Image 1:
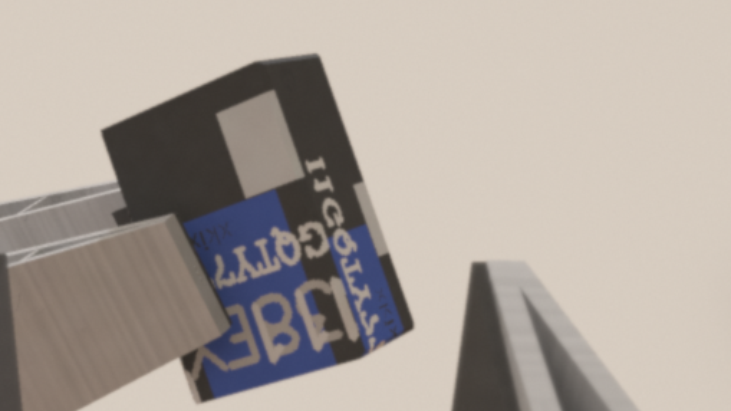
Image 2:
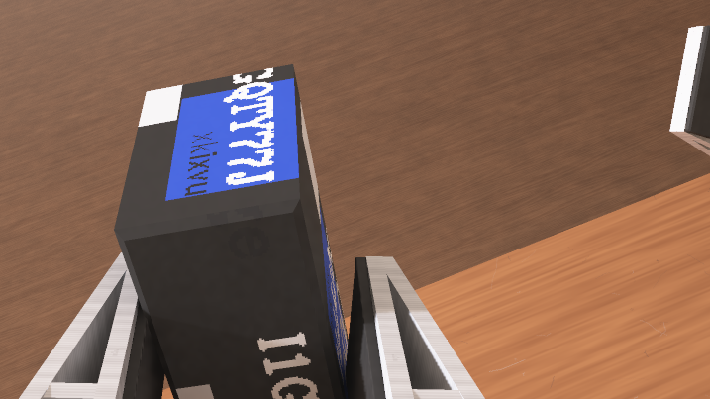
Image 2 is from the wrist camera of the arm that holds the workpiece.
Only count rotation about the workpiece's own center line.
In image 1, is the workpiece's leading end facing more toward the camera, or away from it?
toward

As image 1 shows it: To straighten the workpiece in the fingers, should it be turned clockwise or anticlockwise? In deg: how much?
12° anticlockwise

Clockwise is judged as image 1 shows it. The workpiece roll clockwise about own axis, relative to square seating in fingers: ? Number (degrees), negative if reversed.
12

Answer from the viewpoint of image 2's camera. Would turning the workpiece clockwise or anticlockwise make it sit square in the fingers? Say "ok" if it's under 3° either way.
clockwise
